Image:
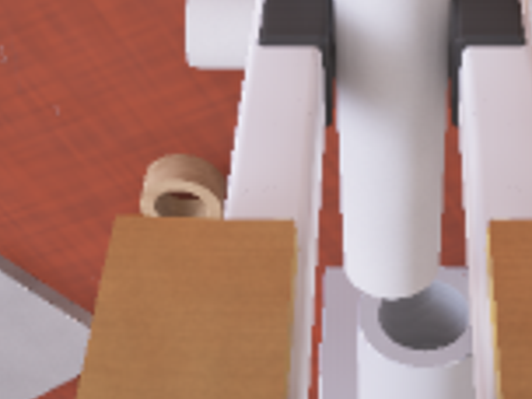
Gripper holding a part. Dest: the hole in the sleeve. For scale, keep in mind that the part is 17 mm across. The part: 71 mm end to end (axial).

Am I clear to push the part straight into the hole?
No. Shift the part 0.60 cm to the right. Then slide it straight in.
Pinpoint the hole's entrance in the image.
(423, 314)
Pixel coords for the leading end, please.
(391, 261)
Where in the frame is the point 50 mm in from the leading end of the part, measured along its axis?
(391, 45)
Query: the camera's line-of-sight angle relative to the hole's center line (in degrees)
37°
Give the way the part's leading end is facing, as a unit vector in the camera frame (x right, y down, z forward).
[0.00, 0.81, 0.58]
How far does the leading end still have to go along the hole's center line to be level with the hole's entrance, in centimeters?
1.57 cm
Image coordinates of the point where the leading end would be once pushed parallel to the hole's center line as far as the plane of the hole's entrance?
(391, 314)
